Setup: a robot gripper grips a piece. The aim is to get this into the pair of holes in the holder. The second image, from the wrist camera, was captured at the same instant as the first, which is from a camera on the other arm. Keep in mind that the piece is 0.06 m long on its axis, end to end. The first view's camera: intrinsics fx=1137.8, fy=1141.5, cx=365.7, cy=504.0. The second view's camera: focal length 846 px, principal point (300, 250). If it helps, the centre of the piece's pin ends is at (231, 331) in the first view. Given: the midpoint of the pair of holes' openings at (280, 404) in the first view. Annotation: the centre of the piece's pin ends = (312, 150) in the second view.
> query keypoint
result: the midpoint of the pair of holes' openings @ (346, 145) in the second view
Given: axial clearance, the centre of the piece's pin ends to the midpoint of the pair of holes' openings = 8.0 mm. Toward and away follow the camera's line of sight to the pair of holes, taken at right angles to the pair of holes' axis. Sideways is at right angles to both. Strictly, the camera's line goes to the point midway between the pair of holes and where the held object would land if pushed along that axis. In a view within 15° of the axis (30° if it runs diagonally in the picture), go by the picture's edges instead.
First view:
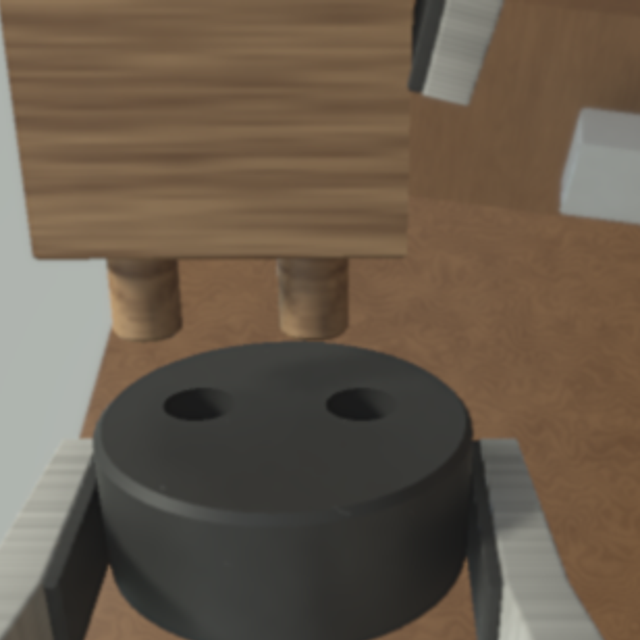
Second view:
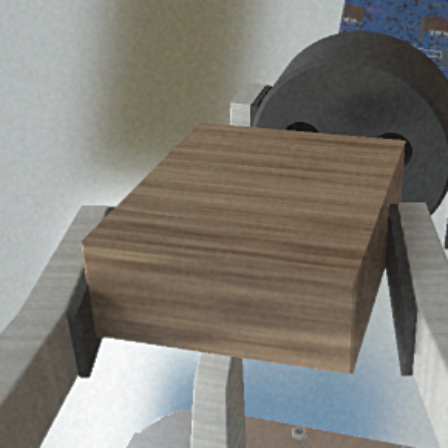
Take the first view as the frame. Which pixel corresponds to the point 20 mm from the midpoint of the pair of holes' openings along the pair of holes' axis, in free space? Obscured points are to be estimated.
(273, 234)
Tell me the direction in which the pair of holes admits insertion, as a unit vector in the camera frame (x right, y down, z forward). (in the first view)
[0.00, 0.85, 0.53]
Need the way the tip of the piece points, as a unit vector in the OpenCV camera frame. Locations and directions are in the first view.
[0.00, 0.88, 0.47]
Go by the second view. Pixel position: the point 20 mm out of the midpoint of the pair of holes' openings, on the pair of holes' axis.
(325, 192)
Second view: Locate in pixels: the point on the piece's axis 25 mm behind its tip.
(280, 203)
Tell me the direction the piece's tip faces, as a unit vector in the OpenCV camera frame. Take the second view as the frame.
[0.23, -0.46, 0.85]
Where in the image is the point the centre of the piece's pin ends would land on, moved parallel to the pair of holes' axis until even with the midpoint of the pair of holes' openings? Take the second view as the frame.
(321, 133)
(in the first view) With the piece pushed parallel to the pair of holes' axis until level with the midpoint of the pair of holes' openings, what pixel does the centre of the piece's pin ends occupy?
(236, 395)
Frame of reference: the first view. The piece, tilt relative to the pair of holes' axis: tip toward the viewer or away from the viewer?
Toward
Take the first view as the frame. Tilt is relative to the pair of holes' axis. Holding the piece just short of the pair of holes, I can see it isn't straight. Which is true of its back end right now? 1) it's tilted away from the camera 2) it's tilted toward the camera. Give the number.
1
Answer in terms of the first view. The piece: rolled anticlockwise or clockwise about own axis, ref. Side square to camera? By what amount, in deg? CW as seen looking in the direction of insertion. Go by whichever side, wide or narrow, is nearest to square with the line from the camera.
5 deg clockwise
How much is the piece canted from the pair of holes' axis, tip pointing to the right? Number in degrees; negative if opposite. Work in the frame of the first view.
-1
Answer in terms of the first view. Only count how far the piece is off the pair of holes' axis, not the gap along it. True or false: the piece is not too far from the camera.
False
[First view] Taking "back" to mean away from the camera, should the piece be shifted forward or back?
forward
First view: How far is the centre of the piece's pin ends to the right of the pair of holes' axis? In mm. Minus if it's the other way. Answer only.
-5.1
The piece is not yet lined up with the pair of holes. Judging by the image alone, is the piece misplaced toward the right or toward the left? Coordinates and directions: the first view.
Toward the left
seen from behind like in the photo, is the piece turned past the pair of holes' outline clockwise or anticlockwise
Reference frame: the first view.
anticlockwise
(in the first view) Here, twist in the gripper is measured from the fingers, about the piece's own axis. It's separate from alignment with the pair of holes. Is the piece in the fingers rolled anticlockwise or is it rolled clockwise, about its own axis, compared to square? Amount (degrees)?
1 deg clockwise
